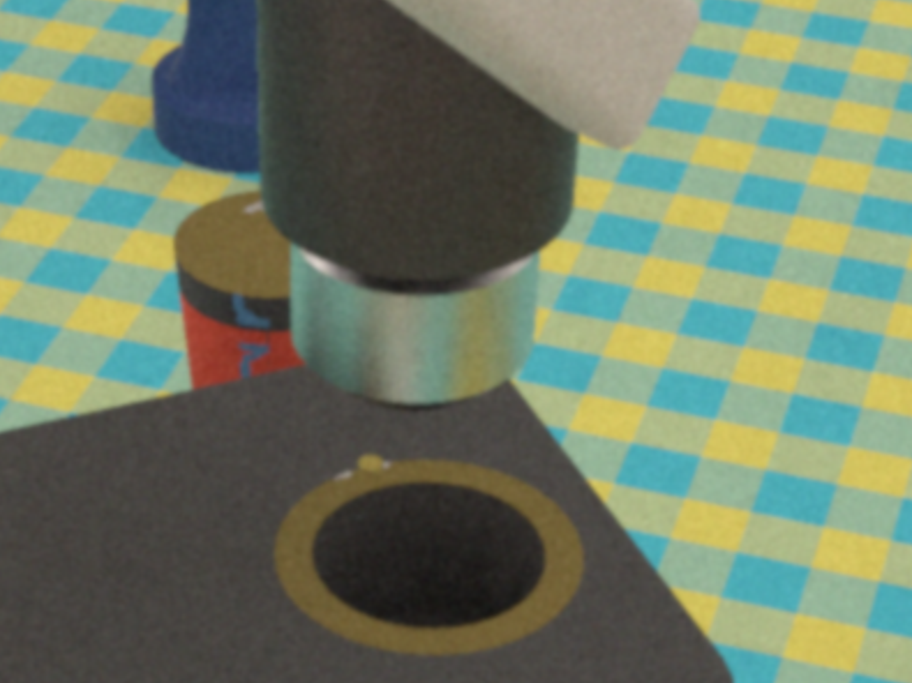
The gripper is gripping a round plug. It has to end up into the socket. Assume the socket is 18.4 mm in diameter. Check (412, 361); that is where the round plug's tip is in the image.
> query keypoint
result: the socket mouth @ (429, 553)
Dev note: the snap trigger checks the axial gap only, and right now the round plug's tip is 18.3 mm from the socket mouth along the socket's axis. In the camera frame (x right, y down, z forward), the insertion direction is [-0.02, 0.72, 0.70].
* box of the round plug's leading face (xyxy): [328, 314, 496, 411]

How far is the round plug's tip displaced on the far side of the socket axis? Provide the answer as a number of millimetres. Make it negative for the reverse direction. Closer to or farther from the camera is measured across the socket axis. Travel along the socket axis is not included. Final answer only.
-0.6

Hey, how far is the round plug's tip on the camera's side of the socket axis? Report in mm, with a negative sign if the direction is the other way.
0.6
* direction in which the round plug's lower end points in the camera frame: [-0.02, 0.72, 0.70]
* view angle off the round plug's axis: 55°
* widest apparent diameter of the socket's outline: 235 px
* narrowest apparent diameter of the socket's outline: 147 px
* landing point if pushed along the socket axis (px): (406, 557)
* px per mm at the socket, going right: 12.8
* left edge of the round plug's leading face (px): (328, 358)
